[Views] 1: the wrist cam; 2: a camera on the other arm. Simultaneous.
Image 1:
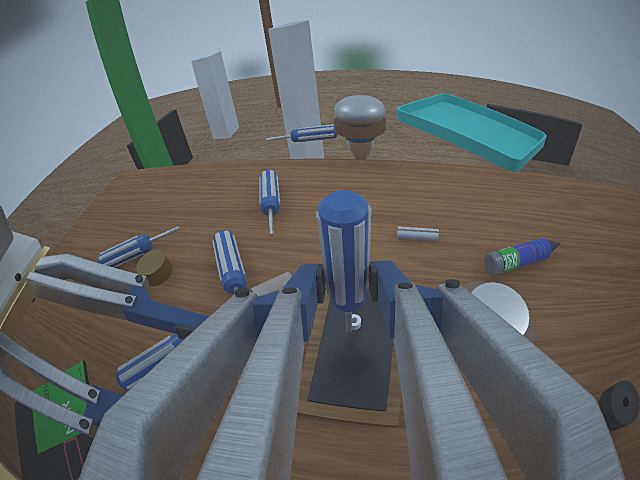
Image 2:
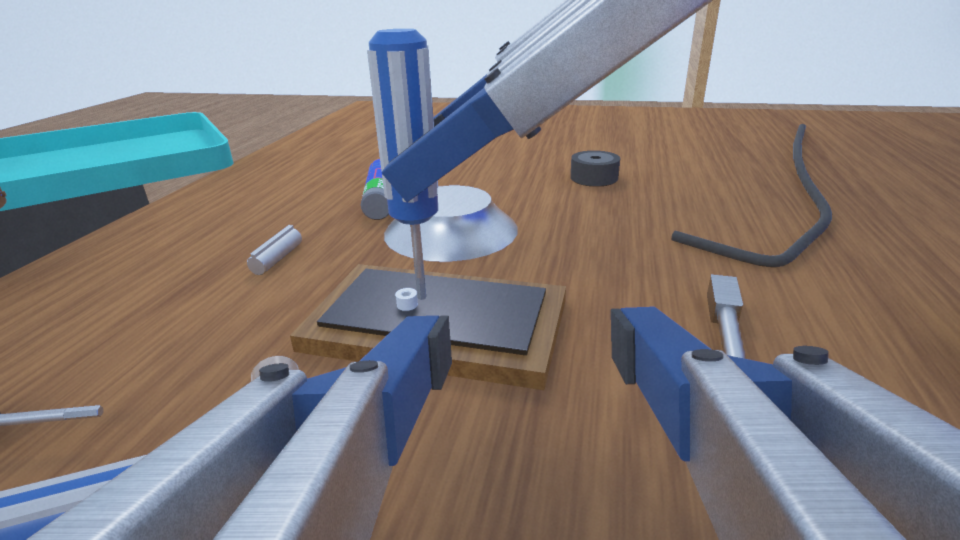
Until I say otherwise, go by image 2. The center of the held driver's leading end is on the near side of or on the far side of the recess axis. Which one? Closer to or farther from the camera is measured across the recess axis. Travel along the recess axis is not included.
Near side

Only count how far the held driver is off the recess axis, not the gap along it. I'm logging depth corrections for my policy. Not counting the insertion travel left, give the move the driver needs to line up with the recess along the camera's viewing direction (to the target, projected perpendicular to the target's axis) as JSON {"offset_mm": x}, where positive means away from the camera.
{"offset_mm": 4.9}

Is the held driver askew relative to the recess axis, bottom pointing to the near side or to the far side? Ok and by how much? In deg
0°

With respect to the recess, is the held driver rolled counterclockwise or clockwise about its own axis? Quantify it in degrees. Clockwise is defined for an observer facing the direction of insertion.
Hard to tell from this view: somewhere between 16° clockwise and 23° counterclockwise. A closer look or another angle would help.
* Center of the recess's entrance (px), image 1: [354, 320]
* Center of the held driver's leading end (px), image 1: [349, 330]
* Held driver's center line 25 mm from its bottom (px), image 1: [348, 309]
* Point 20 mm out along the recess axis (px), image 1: [354, 302]
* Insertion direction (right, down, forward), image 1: [0.10, 0.70, 0.71]
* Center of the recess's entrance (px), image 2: [406, 293]
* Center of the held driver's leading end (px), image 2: [422, 297]
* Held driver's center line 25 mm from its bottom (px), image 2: [416, 240]
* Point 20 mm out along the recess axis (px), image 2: [401, 248]
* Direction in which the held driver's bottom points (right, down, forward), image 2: [0.03, 0.88, 0.48]
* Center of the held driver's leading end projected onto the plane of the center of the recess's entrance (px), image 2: [422, 298]
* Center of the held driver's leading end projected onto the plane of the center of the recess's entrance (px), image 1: [349, 330]

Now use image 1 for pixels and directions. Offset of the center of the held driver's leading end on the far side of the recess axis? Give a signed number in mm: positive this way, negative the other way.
-7.1

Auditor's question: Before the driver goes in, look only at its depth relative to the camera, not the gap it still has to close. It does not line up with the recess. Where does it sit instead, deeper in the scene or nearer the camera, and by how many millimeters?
Nearer the camera, 7.1 mm
